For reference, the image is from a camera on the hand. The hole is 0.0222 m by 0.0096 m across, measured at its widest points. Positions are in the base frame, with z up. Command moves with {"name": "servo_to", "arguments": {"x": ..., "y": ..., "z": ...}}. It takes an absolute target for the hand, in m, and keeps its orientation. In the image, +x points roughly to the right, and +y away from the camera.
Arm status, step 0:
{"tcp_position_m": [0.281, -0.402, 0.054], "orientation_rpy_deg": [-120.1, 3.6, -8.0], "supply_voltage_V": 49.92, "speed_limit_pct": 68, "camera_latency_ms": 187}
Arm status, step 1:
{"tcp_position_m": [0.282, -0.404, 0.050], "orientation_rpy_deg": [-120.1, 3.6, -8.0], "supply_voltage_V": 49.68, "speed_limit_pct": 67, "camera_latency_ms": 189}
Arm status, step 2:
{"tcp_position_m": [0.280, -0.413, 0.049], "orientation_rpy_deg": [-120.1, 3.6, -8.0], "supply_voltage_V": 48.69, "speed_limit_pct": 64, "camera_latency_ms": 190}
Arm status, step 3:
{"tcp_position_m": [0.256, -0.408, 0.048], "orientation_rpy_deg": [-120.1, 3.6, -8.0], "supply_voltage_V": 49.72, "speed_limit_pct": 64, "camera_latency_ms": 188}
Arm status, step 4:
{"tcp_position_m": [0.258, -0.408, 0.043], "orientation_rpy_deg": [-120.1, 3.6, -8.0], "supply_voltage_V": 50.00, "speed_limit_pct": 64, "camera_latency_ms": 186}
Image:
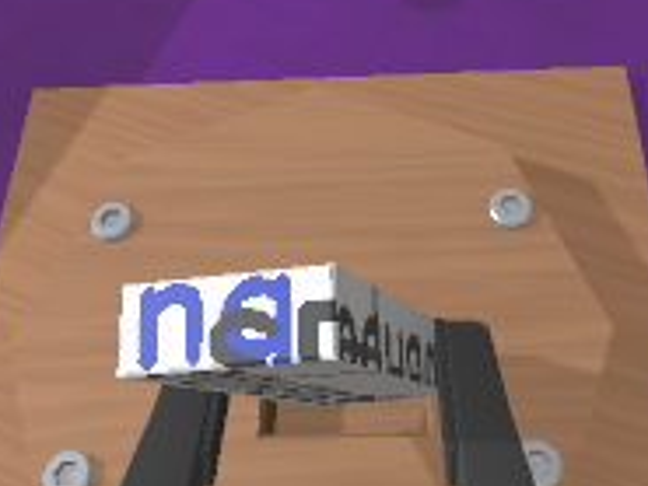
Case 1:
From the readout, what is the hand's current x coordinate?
0.258
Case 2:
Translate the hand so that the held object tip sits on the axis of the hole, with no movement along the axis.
{"name": "servo_to", "arguments": {"x": 0.252, "y": -0.409, "z": 0.043}}
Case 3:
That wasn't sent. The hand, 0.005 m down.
{"name": "servo_to", "arguments": {"x": 0.258, "y": -0.408, "z": 0.038}}
